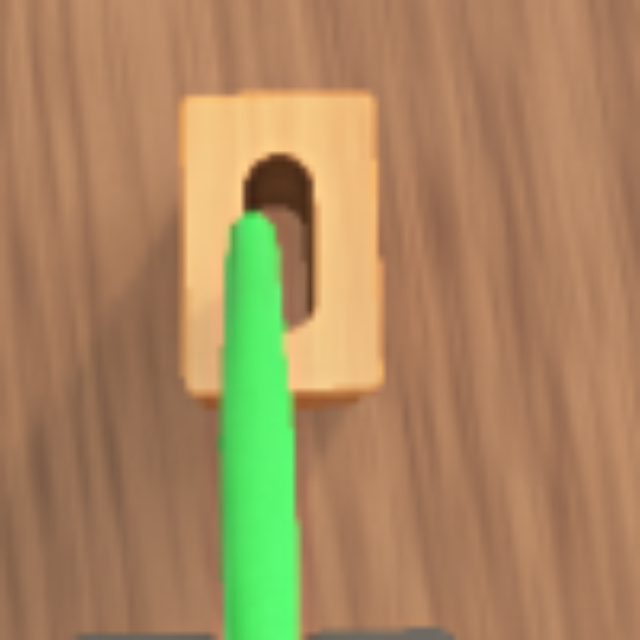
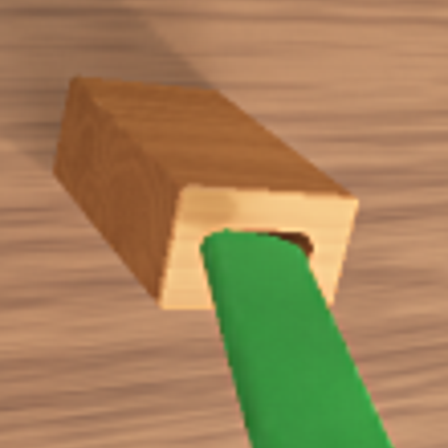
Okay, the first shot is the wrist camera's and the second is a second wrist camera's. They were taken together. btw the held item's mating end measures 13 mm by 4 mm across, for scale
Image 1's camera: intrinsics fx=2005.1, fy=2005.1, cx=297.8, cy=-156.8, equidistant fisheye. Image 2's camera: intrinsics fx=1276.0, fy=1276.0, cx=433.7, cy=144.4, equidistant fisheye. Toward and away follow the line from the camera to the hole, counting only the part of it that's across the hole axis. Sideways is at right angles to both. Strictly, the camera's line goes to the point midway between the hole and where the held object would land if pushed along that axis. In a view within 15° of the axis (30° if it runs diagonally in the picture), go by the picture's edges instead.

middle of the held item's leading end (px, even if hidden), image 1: (251, 282)
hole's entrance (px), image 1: (280, 242)
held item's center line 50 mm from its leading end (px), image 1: (256, 471)
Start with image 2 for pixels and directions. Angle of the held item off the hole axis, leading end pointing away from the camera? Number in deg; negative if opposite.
14.6
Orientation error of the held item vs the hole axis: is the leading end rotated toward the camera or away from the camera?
away
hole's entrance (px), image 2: (261, 252)
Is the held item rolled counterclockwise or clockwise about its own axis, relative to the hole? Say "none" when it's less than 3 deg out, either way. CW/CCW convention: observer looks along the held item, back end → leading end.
none
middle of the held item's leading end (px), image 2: (248, 241)
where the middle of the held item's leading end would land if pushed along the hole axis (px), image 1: (251, 284)
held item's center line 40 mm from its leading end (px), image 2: (304, 399)
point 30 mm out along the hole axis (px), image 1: (285, 195)
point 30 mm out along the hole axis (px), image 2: (381, 365)
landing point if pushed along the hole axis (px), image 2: (240, 233)
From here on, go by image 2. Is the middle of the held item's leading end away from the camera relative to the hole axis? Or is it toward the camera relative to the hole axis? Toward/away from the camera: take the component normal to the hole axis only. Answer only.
toward
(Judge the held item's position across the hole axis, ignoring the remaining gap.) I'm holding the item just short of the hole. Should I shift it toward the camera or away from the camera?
I should shift it away from the camera.
